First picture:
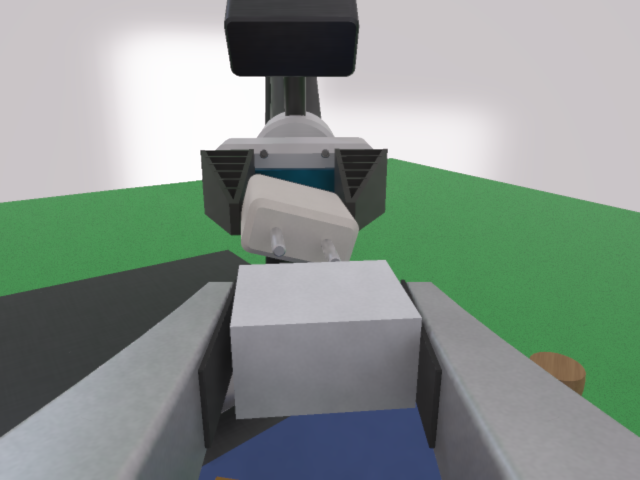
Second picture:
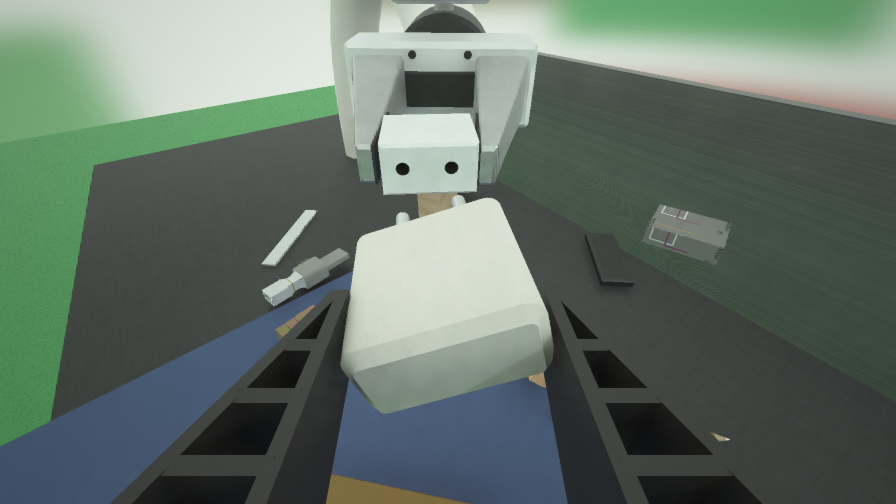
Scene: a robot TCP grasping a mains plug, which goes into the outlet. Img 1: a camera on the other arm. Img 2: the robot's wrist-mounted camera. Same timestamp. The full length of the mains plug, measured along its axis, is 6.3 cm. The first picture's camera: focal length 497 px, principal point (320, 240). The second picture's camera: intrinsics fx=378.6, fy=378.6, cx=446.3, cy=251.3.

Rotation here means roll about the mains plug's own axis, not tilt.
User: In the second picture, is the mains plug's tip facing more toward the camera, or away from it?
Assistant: away
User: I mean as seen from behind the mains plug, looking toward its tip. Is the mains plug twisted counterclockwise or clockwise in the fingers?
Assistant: counterclockwise
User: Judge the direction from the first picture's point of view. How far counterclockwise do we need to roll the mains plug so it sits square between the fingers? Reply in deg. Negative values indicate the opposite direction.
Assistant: +16
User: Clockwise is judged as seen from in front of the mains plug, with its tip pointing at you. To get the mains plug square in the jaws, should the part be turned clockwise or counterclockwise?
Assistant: counterclockwise
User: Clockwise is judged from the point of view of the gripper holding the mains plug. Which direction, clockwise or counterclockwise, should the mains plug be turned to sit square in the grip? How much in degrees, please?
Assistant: clockwise, 16 degrees
